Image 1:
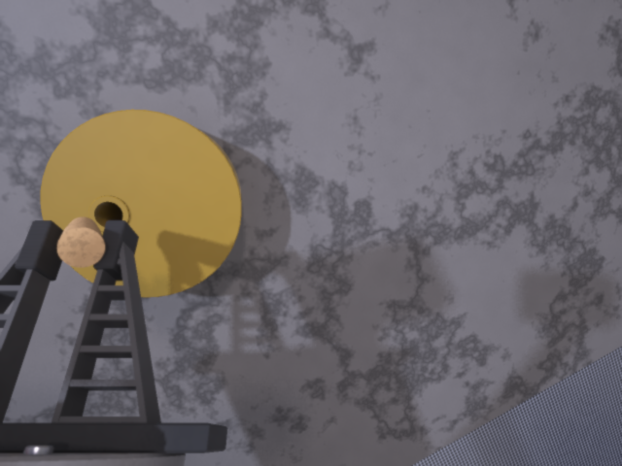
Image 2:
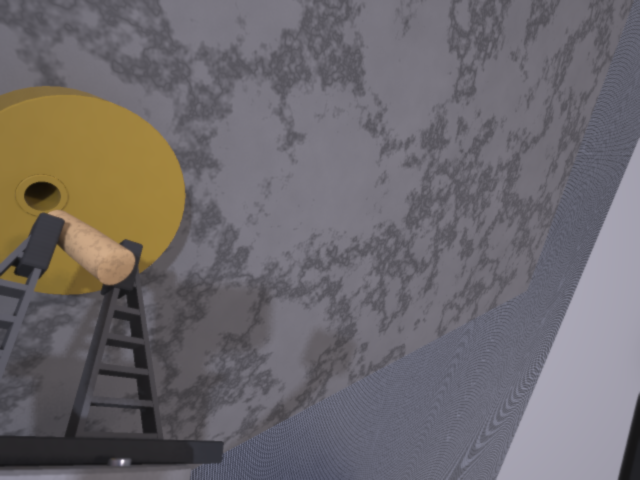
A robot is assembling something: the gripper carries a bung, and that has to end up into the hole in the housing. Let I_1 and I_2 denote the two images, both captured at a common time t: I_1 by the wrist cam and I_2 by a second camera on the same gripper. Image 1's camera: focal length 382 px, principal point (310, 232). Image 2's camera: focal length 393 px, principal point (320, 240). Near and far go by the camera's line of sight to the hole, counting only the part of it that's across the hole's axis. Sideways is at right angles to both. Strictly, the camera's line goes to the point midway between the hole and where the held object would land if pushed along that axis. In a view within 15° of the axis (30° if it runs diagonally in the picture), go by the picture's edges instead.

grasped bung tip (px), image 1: (83, 229)
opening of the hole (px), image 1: (108, 214)
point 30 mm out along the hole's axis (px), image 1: (80, 228)
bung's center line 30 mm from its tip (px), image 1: (81, 245)
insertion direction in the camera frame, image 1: [-0.18, -0.20, 0.96]
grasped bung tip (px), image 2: (55, 222)
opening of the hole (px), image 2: (42, 196)
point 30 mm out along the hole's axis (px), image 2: (58, 222)
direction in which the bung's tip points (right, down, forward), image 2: [-0.82, -0.42, 0.39]
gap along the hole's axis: 27.6 mm
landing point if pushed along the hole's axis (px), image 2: (41, 198)
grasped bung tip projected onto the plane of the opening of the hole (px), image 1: (109, 217)
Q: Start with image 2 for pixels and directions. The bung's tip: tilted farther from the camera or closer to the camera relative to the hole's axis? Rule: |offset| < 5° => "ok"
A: closer
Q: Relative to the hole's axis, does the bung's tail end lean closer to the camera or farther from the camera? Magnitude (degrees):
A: farther, 13.8°
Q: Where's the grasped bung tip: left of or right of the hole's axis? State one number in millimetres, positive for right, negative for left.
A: -0.7
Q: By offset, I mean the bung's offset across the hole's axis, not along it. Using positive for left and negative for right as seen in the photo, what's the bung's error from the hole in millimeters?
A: +0.7 mm
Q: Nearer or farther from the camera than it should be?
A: farther
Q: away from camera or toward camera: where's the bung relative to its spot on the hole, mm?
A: away from camera, 0.7 mm
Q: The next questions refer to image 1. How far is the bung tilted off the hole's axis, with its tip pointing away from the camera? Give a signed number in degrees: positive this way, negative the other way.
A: 18.0
